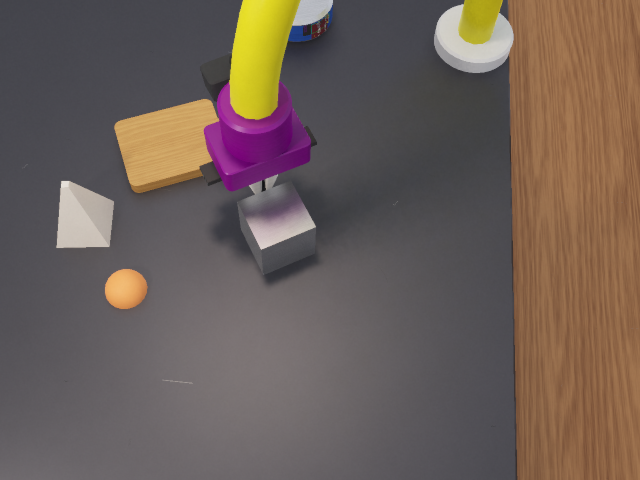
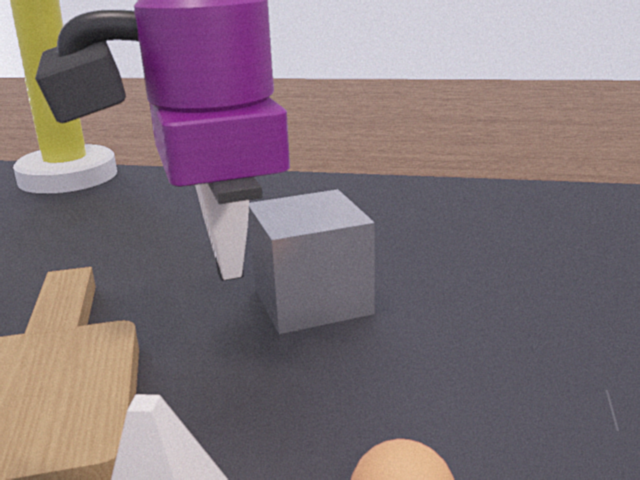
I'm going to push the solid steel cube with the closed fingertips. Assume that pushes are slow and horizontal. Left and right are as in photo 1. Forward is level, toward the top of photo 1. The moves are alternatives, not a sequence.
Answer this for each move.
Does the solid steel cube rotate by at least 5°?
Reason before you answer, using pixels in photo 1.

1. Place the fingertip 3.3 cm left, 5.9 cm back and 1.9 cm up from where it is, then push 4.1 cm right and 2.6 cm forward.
Center of mass: (277, 228)
Path: (224, 234) to (268, 211)
Looking along the push, its line passes 1.3 cm left of the center of mass.
Pushing on the left turns it clockwise.
Answer: Yes.

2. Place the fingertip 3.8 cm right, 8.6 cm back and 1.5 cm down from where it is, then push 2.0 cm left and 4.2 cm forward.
Center of mass: (277, 228)
Path: (297, 276) to (278, 238)
The line of the push goes through the center of mass.
That leaves almost no lever to turn it.
Answer: No.

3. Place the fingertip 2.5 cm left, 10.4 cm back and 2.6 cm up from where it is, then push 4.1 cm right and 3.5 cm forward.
Center of mass: (277, 228)
Path: (229, 274) to (274, 241)
Looking along the push, its line passes 1.9 cm right of the center of mass.
Pushing on the right turns it counterclockwise.
Answer: Yes.

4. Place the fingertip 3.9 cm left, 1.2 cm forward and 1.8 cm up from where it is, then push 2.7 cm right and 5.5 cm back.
Center of mass: (277, 228)
Path: (221, 171) to (246, 220)
Looking along the push, its line passes 2.6 cm right of the center of mass.
Pushing on the right turns it counterclockwise.
Answer: Yes.

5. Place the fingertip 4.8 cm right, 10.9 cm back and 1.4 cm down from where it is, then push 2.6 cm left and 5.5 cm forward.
Center of mass: (277, 228)
Path: (308, 297) to (282, 246)
The line of the push goes through the center of mass.
That leaves almost no lever to turn it.
Answer: No.

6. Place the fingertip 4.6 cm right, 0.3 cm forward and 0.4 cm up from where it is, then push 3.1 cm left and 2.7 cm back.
Center of mass: (277, 228)
Path: (307, 187) to (276, 210)
Looking along the push, its line passes 1.5 cm right of the center of mass.
Pushing on the right turns it counterclockwise.
Answer: Yes.
